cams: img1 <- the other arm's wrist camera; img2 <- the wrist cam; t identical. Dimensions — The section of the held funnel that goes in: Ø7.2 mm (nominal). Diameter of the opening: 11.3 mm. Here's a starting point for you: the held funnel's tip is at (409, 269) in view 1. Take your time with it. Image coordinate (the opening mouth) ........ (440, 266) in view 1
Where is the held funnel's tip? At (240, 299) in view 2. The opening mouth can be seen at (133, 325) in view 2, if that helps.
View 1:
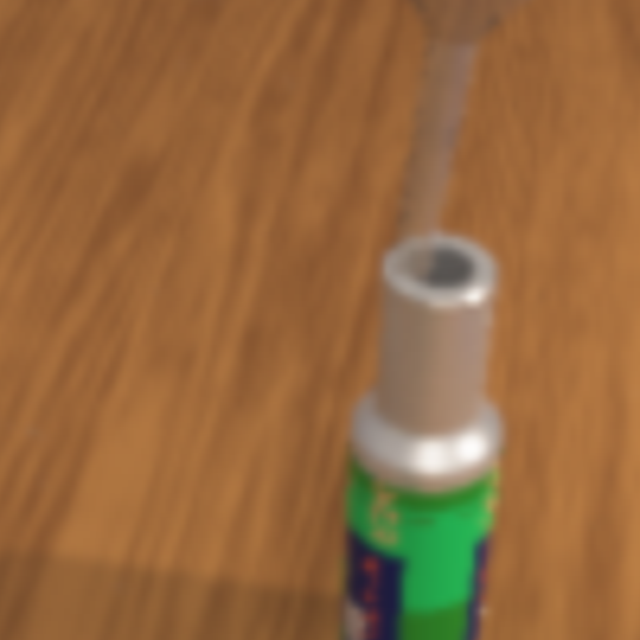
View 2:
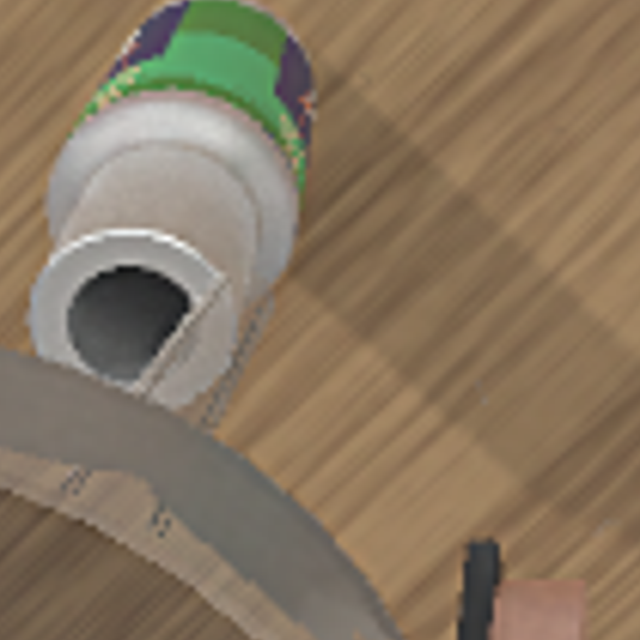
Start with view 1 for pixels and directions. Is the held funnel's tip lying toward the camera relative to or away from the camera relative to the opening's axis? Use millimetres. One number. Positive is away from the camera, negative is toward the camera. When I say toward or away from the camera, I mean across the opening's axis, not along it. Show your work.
View 1: tip at (409, 269), opening at (440, 266)
View 2: tip at (240, 299), opening at (133, 325)
Let g be the gap along the axis, d the offset away from view 1's camera, and s the offset to the right in view 1
s ≈ -4.6 mm
In view 1 it looks -0.9 mm out along the axis: 0.81 g + 0.59 d + 0.01 s = -0.9
In view 2 it looks -5.0 mm out along the axis: 0.38 g + 0.88 d - 0.3 s = -5.0
Solving: g = 6.2 mm, d = -9.9 mm
Answer: -9.9
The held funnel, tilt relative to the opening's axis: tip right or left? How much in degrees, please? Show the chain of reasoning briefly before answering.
Tip at (409, 269)
30 mm back along its center line: (443, 86)
If it were straight, that would be at (422, 95)
The difference has a component of 20.3 px right
At about 7.13 px/mm, that's 20.3 / 7.13 = 2.8 mm
Its tail end leans asin(2.8 / 30) = 5° that way, so its tip points left
Answer: left, 5°
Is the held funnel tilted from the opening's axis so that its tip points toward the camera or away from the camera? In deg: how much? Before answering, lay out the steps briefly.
Tip at (409, 269)
30 mm back along its center line: (443, 86)
If it were straight, that would be at (422, 95)
The difference has a component of 12.8 px away from the camera
At about 3.77 px/mm, that's 12.8 / 3.77 = 3.4 mm
Its tail end leans asin(3.4 / 30) = 7° that way, so its tip points toward the camera
Answer: toward, 7°
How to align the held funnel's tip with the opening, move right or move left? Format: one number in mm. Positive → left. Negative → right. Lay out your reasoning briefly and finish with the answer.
Tip at (409, 269), opening at (440, 266)
Gap along the axis ≈ 6.2 mm
Pushed straight in, it lands at (407, 302)
Its miss has a component of 29.5 px left
Scale that way ≈ 6.46 px/mm
Offset = 29.5 / 6.46 = 4.6 mm
Answer: -4.6
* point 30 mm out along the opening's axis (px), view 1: (453, 99)
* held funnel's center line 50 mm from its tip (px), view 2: (57, 603)
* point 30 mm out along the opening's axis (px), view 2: (81, 470)
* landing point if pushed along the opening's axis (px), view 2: (245, 275)
